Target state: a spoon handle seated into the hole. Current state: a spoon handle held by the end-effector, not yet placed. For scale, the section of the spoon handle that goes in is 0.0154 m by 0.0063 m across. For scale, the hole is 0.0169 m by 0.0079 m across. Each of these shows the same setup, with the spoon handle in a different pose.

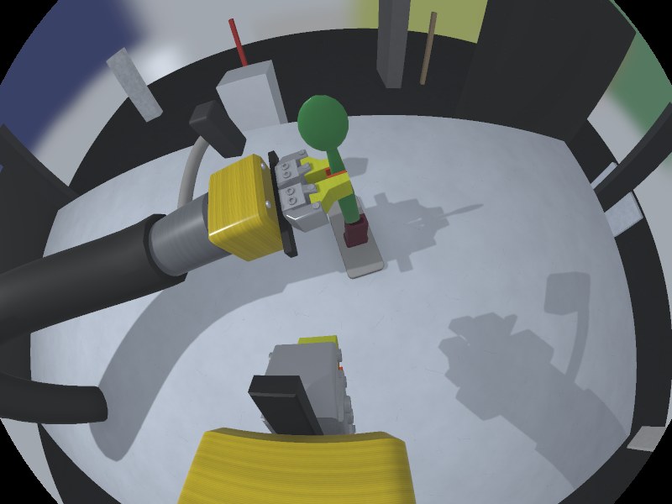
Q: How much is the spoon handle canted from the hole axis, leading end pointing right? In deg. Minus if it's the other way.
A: 7
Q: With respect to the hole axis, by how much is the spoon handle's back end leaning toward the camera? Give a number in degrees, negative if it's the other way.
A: 5
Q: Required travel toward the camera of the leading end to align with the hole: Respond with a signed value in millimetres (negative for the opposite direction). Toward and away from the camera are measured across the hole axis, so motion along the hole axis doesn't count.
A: -3.5
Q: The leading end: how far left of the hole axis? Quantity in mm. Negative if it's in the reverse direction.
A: 3.4
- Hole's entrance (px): (356, 221)

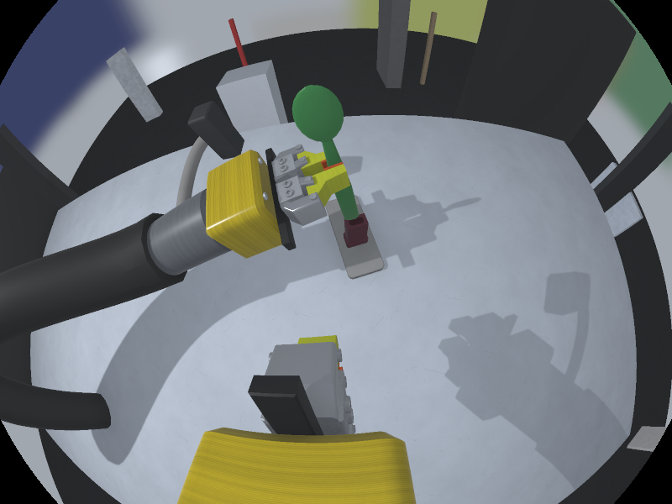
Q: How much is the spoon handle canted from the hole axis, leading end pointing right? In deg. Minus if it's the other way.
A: 8
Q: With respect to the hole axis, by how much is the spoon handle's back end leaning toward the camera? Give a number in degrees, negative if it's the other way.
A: 3
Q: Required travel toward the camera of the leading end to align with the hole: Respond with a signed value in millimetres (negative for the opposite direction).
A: -1.4
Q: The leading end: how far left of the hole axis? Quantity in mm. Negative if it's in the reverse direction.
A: 4.6
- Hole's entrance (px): (356, 221)

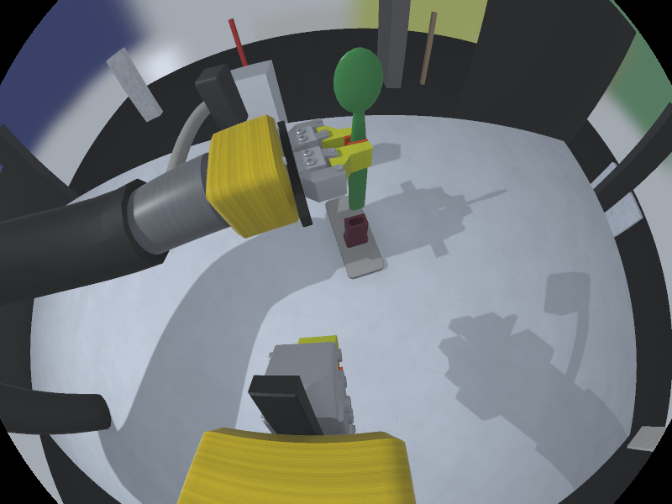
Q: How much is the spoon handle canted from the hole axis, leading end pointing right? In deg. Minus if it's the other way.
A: 0
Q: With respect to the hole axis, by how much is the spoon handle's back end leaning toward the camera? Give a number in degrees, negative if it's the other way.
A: 0
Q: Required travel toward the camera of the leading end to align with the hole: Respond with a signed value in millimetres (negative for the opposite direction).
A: 0.0
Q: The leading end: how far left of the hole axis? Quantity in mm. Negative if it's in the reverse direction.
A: 0.0
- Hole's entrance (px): (356, 221)
